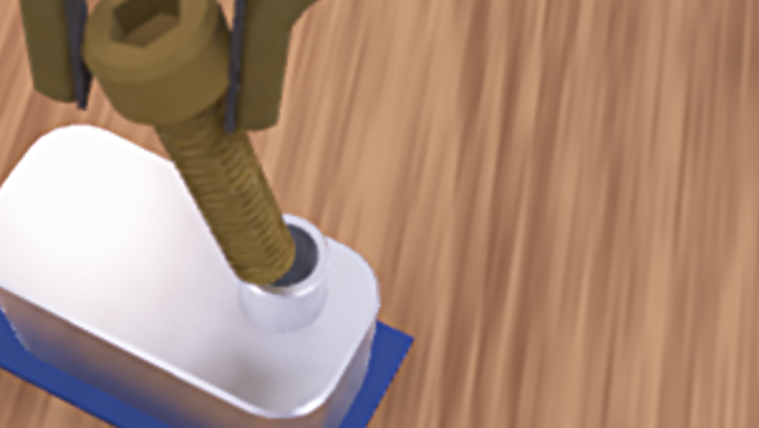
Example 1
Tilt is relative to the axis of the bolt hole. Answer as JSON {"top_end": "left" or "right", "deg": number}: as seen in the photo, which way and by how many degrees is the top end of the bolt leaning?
{"top_end": "left", "deg": 15}

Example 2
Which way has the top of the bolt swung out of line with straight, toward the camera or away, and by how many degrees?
Away from the camera, 5°

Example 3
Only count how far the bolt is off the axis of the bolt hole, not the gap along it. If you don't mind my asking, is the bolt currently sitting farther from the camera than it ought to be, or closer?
closer

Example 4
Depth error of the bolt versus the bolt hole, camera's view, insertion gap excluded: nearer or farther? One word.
nearer

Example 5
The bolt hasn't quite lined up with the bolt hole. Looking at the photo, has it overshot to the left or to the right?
It has overshot to the left.

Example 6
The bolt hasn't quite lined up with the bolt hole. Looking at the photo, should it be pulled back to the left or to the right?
It should be pulled back to the right.
